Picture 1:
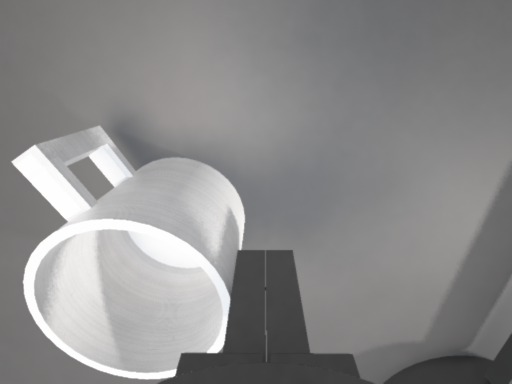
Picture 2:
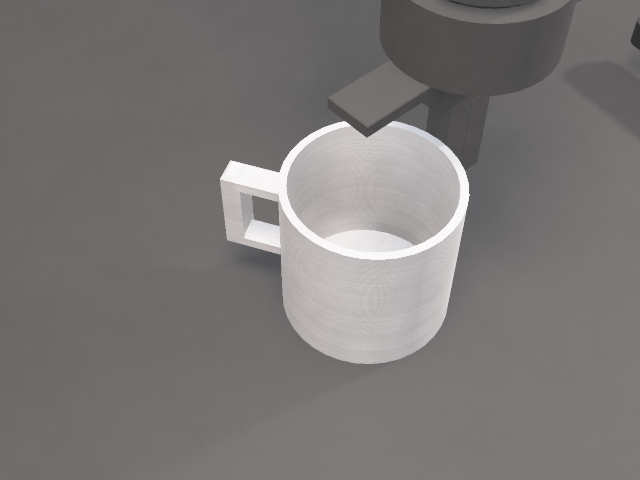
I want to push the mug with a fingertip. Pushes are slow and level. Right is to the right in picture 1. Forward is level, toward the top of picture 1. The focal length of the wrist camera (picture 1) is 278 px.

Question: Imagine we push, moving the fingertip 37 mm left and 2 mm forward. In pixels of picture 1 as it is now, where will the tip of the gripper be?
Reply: (186, 254)

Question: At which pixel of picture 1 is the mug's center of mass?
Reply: (159, 237)

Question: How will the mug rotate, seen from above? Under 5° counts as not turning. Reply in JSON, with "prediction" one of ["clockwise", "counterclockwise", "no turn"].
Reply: {"prediction": "no turn"}

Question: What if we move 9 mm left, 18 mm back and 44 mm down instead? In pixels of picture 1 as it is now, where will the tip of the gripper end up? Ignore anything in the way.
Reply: (249, 240)

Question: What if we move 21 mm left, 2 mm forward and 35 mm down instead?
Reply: (228, 219)
